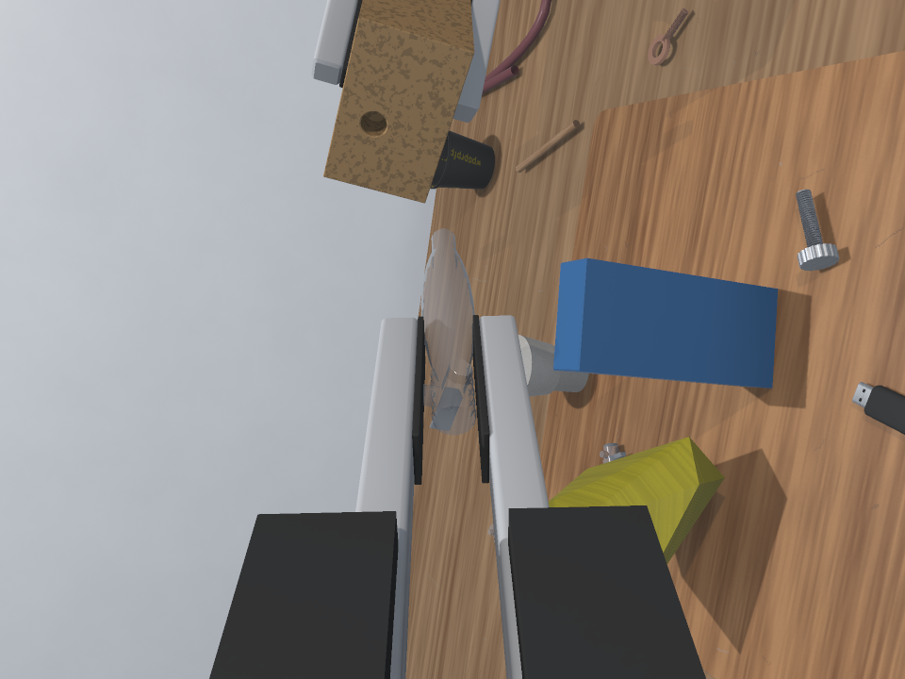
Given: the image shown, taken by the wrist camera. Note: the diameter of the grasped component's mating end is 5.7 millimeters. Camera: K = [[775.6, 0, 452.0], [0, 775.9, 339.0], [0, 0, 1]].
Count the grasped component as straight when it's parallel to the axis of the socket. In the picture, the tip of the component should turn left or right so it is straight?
right
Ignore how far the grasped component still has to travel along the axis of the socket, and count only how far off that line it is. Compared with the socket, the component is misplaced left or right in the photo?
Right
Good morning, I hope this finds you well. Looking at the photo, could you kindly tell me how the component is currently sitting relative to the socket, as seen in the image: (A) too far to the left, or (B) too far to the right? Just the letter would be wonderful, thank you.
B
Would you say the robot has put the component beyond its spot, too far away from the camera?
Yes
